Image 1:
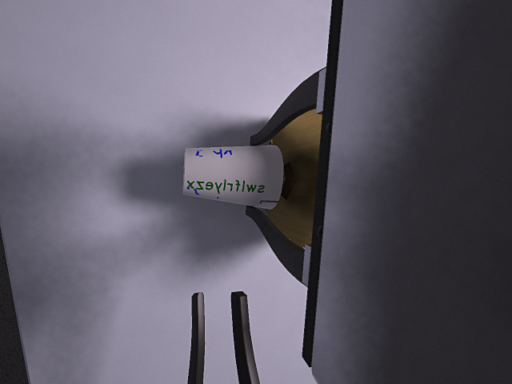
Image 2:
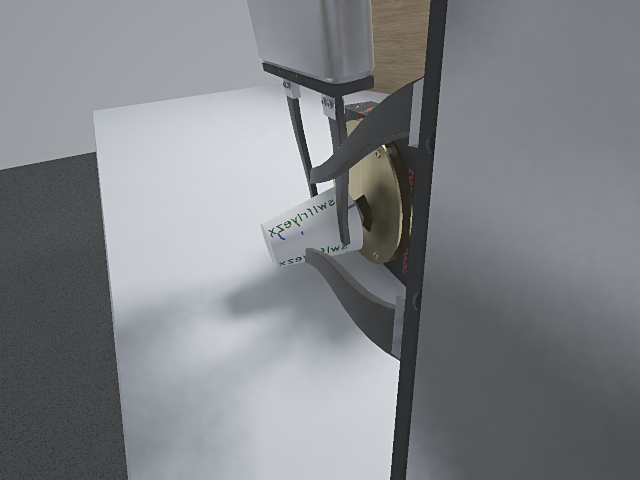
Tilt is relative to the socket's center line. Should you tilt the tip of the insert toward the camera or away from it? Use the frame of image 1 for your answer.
away

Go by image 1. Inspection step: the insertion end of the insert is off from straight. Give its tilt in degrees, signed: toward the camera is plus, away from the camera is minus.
6°

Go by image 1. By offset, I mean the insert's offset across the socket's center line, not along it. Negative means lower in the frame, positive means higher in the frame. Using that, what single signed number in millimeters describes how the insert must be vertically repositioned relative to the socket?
-2 mm

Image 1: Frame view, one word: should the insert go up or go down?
down

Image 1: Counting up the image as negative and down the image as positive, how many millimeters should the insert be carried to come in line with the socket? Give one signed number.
+2 mm
